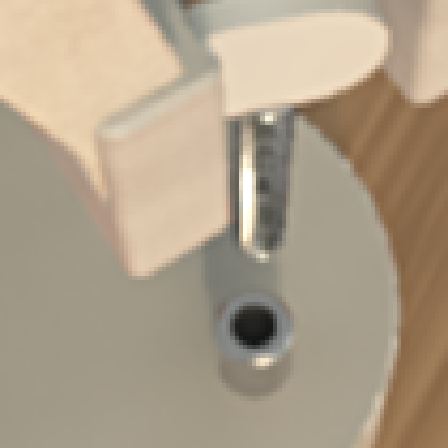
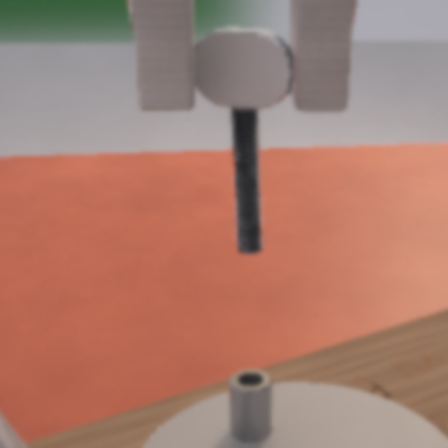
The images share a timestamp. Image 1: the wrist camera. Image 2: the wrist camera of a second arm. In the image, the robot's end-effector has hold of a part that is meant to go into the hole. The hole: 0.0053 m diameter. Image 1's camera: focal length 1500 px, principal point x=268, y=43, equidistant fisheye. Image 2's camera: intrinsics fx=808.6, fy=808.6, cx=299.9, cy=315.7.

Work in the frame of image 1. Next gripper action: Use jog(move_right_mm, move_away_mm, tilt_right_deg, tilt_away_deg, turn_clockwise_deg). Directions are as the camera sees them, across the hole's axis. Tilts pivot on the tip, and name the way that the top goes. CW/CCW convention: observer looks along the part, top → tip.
jog(-0.6, 1.0, -2, -1, 0)
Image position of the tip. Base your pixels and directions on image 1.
x=258, y=234
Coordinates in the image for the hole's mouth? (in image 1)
x=254, y=325
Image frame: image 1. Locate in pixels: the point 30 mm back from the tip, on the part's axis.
x=266, y=68
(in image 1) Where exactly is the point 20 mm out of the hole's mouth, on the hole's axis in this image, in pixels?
x=252, y=256
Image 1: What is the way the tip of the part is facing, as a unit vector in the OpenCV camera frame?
[-0.03, 0.52, 0.85]
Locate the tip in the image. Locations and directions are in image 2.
x=250, y=250
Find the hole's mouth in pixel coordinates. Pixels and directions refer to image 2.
x=250, y=379
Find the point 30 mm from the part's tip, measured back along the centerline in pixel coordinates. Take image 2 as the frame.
x=243, y=85
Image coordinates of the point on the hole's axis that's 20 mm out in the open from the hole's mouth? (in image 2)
x=250, y=290
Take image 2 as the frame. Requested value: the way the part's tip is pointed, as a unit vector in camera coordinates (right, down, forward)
[0.01, 0.88, 0.48]
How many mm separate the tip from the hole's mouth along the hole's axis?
28 mm
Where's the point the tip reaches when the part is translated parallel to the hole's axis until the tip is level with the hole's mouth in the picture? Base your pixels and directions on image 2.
x=250, y=376
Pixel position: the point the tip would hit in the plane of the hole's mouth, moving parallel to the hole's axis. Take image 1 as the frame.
x=259, y=334
